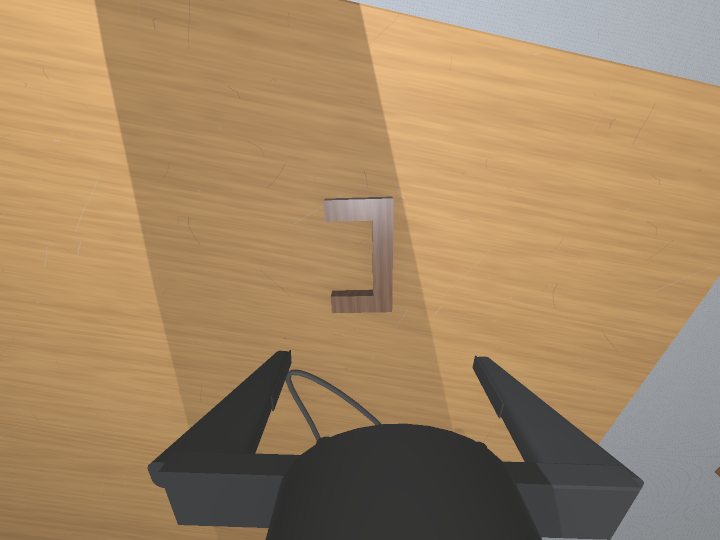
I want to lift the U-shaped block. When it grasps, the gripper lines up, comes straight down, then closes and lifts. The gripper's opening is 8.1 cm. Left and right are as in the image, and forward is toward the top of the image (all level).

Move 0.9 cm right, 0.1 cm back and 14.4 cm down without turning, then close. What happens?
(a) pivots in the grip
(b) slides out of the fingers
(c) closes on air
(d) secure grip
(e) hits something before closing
d
